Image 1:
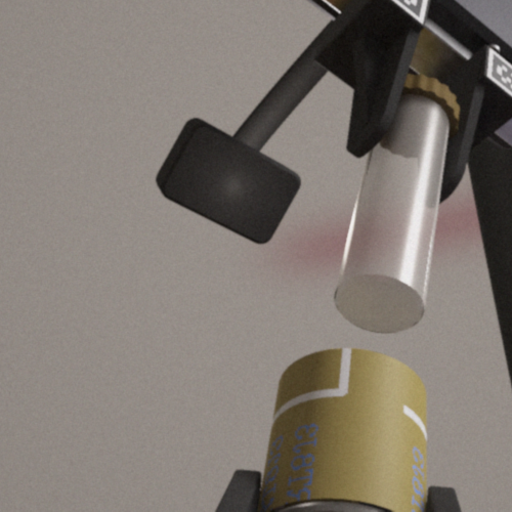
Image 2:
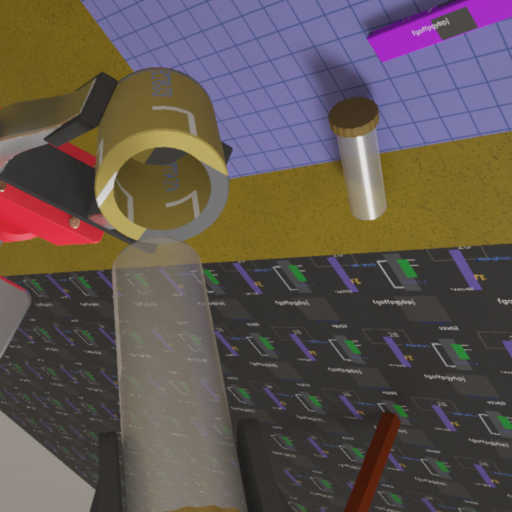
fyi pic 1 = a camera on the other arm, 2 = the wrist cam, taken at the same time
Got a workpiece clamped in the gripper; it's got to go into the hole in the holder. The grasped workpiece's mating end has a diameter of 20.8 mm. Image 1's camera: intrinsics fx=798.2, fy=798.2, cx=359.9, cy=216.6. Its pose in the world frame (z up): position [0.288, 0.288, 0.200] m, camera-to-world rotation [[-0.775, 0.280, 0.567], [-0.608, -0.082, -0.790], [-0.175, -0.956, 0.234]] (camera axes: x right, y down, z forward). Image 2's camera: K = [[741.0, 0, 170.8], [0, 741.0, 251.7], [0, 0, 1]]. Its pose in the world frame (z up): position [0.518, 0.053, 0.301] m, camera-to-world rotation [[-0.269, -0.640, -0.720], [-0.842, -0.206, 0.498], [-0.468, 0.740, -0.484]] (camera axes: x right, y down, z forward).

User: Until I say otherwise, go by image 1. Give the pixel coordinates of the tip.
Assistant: (378, 307)

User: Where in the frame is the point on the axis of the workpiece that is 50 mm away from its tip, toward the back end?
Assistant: (405, 163)

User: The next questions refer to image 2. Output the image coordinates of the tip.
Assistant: (156, 267)

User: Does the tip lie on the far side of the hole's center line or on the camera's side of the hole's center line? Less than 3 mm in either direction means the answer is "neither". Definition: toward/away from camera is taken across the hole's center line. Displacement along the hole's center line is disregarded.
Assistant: Far side

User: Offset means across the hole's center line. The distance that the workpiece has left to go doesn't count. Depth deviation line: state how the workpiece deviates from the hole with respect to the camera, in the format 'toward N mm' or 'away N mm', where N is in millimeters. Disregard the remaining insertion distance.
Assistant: away 10.8 mm

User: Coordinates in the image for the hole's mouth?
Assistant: (162, 190)

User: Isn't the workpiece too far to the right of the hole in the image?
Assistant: No

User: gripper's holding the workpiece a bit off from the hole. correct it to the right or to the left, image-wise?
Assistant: to the right

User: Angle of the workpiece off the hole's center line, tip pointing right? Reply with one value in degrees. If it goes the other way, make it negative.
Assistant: -3

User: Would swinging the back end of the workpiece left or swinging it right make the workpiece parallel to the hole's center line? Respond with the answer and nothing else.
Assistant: Left

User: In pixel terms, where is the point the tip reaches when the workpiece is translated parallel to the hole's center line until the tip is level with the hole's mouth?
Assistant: (154, 227)

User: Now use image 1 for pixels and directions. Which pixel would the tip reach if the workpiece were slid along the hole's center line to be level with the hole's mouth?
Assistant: (374, 366)

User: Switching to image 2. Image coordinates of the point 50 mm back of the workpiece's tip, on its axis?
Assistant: (179, 455)

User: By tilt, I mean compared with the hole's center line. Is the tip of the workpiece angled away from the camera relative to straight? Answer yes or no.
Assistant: no

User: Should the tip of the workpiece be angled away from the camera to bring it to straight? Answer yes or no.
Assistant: yes

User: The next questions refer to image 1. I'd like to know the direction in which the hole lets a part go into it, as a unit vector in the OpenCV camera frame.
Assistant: [-0.06, 0.67, -0.74]

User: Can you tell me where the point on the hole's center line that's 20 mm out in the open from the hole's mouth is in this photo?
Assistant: (358, 323)

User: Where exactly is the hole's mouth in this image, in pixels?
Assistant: (352, 393)

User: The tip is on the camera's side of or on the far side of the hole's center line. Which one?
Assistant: Camera's side

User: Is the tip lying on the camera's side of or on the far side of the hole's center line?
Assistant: Camera's side

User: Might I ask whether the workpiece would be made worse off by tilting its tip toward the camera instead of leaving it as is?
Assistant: No
